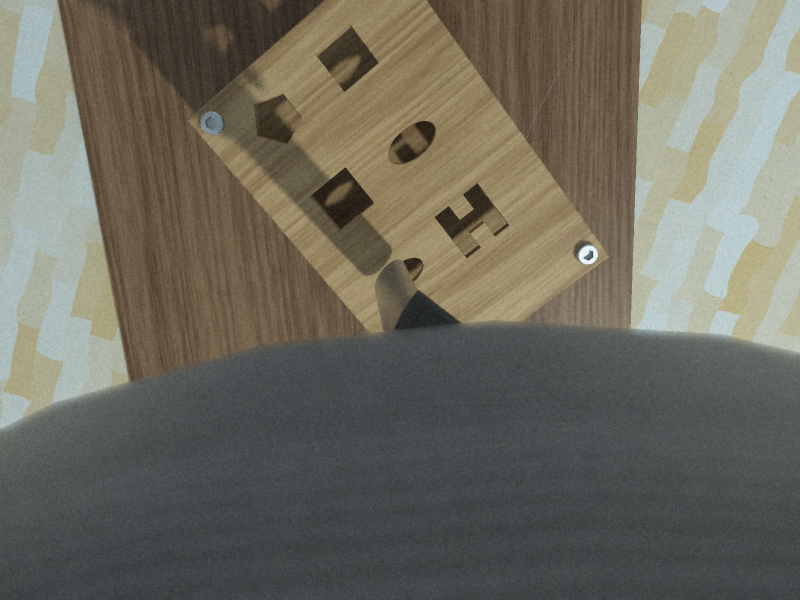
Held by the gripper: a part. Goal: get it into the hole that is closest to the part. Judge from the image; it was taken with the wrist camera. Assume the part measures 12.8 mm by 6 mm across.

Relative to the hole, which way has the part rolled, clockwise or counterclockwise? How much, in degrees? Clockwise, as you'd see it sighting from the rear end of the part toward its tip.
Counterclockwise, 13 degrees

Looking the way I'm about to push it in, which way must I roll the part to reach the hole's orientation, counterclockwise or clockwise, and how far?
Clockwise, 13°.

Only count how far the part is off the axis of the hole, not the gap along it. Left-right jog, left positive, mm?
-4.7 mm

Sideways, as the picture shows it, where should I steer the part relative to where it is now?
Further right

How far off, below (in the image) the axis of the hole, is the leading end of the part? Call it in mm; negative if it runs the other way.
-0.9

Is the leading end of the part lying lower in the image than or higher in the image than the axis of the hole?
Higher

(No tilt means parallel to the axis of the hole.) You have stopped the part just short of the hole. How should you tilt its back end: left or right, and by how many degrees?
Left, 3°

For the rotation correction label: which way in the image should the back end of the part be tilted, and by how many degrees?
Left, 3°

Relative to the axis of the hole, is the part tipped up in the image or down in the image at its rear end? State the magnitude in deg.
Up, 2 degrees

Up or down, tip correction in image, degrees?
Up 2°
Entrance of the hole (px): (403, 274)
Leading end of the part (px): (389, 276)
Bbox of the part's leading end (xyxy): [374, 259, 404, 293]
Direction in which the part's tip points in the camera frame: [-0.08, -0.22, 0.97]

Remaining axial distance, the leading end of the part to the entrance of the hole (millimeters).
Hard to tell when looking along the axis: roughly 0 to 22 mm. A look from the side would help.
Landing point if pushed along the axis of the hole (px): (389, 271)
